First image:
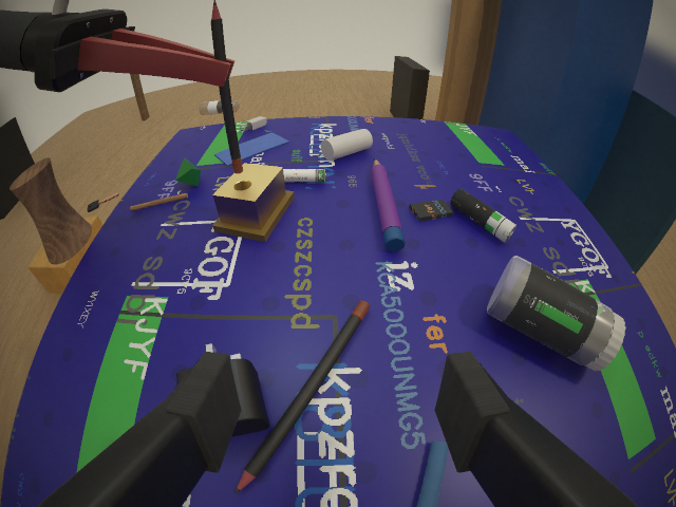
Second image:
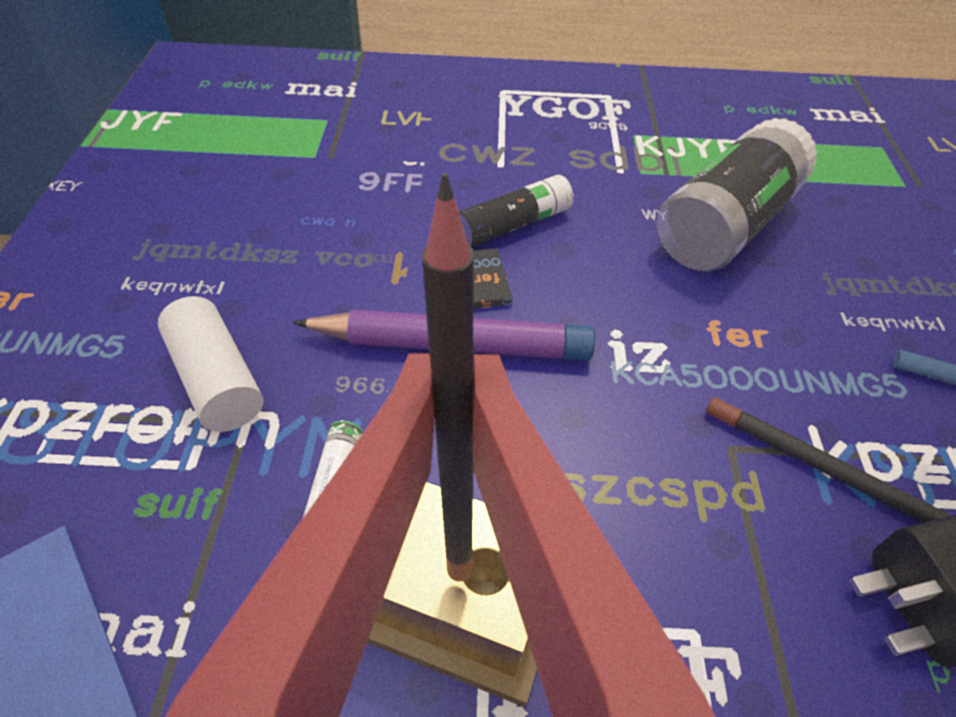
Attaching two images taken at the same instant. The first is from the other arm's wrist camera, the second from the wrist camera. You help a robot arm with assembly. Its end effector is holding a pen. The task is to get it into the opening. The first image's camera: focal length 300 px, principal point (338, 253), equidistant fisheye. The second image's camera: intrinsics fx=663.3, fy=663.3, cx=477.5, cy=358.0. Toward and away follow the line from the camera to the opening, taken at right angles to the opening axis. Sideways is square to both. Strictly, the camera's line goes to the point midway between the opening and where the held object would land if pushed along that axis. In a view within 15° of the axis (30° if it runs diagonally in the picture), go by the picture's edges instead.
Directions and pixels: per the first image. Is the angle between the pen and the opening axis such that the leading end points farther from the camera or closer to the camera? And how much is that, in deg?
Closer, 1°
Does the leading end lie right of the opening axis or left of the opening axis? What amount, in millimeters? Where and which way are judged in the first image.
Left, 1 mm
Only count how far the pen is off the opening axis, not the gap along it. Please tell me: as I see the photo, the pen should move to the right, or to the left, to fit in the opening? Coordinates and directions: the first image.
To the right
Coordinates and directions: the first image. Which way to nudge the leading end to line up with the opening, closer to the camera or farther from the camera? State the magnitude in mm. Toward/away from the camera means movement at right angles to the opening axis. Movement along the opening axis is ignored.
Closer, 9 mm
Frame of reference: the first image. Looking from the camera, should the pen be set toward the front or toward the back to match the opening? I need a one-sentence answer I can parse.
It should be set toward the front.
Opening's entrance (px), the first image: (242, 185)
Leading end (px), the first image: (238, 172)
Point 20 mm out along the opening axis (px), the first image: (238, 165)
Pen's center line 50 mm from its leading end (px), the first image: (229, 119)
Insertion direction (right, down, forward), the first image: [-0.01, 0.69, 0.72]
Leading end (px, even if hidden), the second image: (459, 570)
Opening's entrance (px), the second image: (485, 570)
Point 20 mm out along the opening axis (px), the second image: (487, 545)
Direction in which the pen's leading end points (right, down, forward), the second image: [-0.01, 0.63, 0.77]
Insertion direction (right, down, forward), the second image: [-0.03, 0.63, 0.77]
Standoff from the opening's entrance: 9 mm
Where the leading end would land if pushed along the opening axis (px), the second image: (459, 580)
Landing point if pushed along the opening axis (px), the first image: (240, 180)
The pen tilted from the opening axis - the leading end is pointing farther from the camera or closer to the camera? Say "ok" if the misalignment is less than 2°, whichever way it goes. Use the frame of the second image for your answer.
ok
